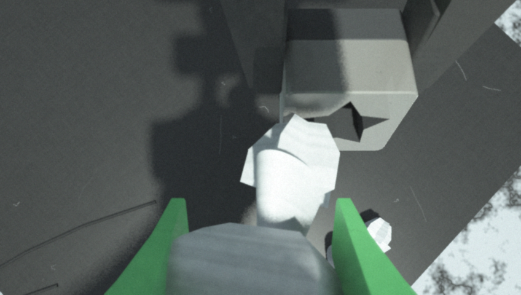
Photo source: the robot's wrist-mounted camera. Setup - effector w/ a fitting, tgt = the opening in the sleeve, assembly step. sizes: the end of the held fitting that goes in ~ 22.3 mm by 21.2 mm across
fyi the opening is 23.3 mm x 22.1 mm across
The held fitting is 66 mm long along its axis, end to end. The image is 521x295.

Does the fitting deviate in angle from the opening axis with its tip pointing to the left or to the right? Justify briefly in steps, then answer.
Tip at [302, 128]
30 mm back along its center line: [277, 248]
If it were straight, that would be at [308, 252]
The difference has a component of 30.6 px to the left
At about 4.64 px/mm, that's 30.6 / 4.64 = 6.6 mm
Its tail end leans asin(6.6 / 30) = 13° that way, so its tip points to the right
Final answer: right
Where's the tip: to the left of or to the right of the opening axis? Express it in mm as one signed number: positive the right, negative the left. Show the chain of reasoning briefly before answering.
Tip at [302, 128], opening at [340, 126]
Gap along the axis ≈ 2.5 mm
Pushed straight in, it lands at [302, 119]
Its miss has a component of 37.9 px to the left
Scale that way ≈ 4.0 px/mm
Offset = 37.9 / 4.0 = 9.5 mm
Final answer: -9.5
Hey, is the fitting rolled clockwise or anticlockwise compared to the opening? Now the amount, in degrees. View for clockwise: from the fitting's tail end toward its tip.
anticlockwise, 21°
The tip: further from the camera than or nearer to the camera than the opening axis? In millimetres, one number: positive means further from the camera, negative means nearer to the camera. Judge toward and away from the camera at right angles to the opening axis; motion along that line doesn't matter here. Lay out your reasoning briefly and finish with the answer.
Tip at [302, 128], opening at [340, 126]
Gap along the axis ≈ 2.5 mm
Pushed straight in, it lands at [302, 119]
Its miss has a component of 9.7 px nearer to the camera
Scale that way ≈ 1.86 px/mm
Offset = 9.7 / 1.86 = 5.2 mm
Final answer: -5.2
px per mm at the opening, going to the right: 4.0
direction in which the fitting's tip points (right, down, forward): [0.22, -0.89, 0.41]
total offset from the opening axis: 10.8 mm
